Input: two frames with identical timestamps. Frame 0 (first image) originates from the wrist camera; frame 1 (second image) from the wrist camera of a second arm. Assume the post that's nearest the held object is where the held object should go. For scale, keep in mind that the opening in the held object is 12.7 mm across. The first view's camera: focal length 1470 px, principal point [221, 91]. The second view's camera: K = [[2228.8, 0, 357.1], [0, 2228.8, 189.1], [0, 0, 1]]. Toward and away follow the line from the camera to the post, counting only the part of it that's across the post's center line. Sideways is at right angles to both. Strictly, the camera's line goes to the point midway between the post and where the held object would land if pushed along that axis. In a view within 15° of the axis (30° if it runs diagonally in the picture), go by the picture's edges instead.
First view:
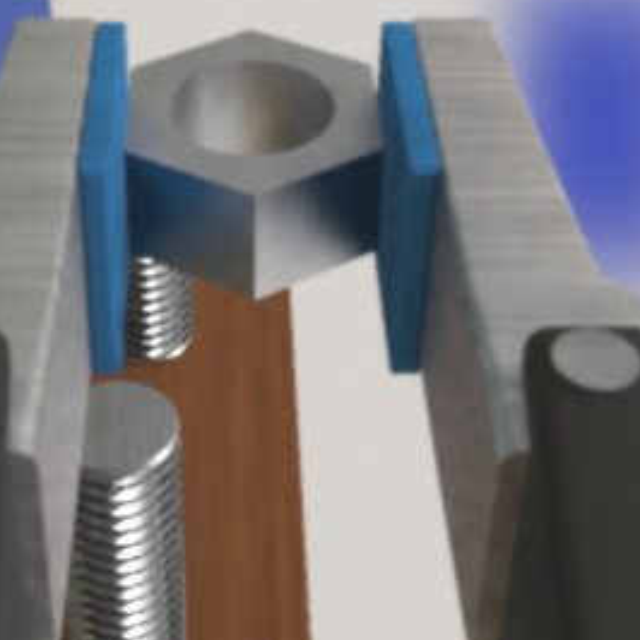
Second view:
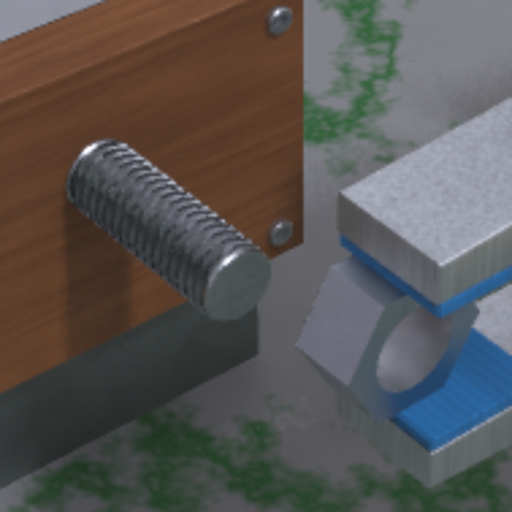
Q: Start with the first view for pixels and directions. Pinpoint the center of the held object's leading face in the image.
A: [252, 209]

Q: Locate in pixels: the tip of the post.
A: [115, 424]

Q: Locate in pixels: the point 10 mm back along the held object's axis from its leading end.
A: [252, 107]

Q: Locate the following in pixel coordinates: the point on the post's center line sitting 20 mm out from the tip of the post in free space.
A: [106, 251]

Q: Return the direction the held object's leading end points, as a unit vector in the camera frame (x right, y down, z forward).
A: [0.01, 0.82, 0.57]

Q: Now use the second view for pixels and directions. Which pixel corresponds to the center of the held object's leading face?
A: [360, 307]

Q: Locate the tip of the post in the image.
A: [239, 286]

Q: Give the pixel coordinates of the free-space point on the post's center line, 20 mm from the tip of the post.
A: [333, 361]

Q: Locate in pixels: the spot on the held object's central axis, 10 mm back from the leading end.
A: [414, 347]

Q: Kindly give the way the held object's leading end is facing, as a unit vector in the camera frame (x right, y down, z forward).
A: [-0.66, -0.47, 0.59]

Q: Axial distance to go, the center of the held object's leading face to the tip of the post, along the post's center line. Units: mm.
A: 24.8 mm

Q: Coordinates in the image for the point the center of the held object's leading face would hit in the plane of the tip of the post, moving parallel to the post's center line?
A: [240, 214]

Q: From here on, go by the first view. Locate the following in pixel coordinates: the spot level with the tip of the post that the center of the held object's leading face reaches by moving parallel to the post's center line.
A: [249, 427]

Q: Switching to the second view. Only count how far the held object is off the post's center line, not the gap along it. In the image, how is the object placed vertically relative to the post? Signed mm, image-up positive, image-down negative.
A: +7.7 mm

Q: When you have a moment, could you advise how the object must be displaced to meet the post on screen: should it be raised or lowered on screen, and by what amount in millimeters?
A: Lowered, 7.7 mm

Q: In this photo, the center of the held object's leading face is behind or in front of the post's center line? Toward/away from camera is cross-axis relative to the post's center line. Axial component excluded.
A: In front

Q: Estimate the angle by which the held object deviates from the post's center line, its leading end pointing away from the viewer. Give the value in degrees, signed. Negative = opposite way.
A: -1

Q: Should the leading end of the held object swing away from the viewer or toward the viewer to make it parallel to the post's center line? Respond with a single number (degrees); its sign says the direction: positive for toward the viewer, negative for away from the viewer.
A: -1

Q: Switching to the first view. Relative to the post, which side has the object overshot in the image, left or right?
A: Right

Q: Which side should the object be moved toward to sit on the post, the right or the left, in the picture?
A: left
